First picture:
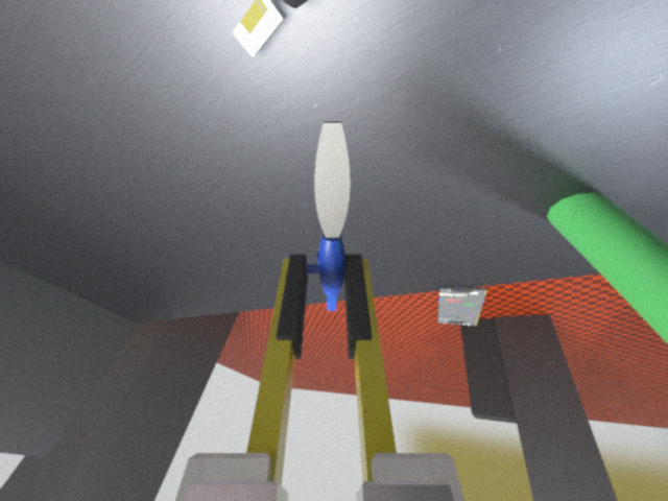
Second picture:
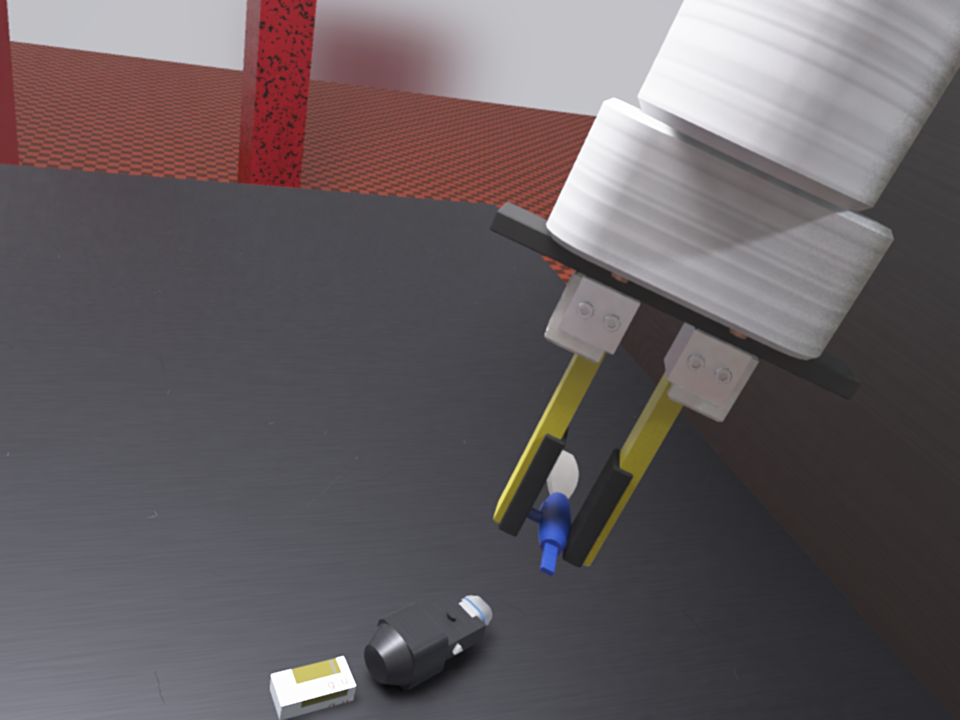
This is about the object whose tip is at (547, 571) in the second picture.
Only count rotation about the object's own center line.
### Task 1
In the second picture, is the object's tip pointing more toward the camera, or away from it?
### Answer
toward
